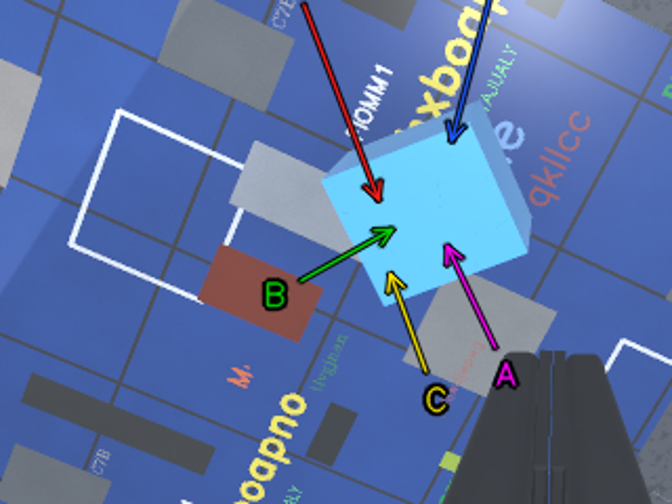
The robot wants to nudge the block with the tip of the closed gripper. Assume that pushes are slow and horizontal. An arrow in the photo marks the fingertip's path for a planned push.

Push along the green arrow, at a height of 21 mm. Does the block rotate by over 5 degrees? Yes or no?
No
